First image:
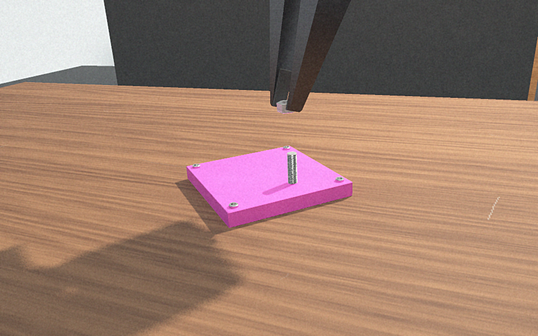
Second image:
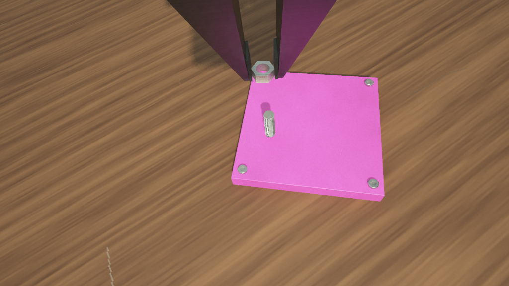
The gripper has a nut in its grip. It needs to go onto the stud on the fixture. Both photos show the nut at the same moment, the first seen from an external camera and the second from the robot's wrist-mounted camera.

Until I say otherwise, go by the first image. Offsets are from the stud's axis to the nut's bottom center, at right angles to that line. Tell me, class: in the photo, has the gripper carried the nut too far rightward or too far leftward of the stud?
It has carried it too far leftward.
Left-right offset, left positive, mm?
1.9 mm
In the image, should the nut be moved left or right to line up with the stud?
Right
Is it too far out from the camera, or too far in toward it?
Too far in toward the camera, 3.3 mm.
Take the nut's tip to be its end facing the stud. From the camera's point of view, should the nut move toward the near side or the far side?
Toward the far side.
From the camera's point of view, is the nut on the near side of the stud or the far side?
The near side.
